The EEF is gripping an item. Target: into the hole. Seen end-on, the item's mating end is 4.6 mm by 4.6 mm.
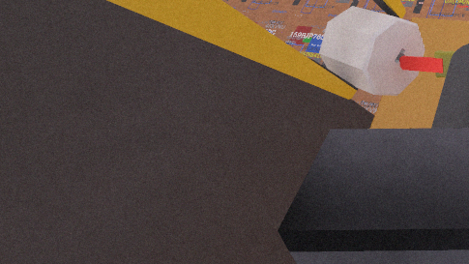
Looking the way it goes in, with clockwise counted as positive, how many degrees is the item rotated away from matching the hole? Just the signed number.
-40
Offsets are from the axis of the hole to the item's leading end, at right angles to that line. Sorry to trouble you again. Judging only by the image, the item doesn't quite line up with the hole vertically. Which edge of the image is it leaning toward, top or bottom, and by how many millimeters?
Bottom, 1 mm
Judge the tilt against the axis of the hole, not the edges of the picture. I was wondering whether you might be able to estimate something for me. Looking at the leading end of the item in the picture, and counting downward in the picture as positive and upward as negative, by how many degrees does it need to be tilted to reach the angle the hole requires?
-12°
